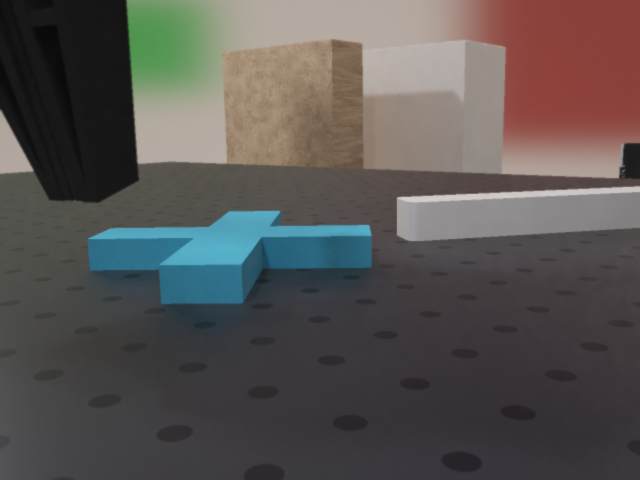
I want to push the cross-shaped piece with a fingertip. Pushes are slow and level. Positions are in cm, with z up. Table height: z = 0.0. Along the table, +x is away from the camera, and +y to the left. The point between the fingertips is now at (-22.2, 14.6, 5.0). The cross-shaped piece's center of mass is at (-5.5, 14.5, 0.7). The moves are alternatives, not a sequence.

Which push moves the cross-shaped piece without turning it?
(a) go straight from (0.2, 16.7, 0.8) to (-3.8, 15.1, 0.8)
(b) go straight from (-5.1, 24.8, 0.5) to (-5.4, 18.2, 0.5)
(b)

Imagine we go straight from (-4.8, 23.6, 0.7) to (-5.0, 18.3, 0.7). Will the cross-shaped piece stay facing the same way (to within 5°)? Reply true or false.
true

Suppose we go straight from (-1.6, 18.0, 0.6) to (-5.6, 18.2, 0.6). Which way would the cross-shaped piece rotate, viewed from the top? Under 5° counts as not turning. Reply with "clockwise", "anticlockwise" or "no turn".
anticlockwise

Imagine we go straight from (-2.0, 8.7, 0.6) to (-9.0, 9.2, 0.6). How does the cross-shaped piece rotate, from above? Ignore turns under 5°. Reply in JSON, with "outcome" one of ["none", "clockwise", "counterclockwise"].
{"outcome": "clockwise"}

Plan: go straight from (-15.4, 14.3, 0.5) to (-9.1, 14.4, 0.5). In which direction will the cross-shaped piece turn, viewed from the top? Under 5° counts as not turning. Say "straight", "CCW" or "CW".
straight

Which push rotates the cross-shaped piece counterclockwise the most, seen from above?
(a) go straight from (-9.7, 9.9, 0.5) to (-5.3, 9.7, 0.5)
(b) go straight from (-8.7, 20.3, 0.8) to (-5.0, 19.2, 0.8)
(a)

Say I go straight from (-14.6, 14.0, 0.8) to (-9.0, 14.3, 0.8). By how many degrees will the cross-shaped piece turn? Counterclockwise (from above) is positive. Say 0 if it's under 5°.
0

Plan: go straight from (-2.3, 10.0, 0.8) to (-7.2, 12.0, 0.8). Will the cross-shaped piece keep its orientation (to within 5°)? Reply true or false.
false

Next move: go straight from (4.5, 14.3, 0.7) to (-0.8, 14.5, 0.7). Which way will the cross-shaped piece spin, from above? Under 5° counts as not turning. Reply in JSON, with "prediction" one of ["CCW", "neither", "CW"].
{"prediction": "neither"}

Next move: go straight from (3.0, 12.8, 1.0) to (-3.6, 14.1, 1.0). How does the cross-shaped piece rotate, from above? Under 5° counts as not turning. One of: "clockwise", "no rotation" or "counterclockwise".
no rotation
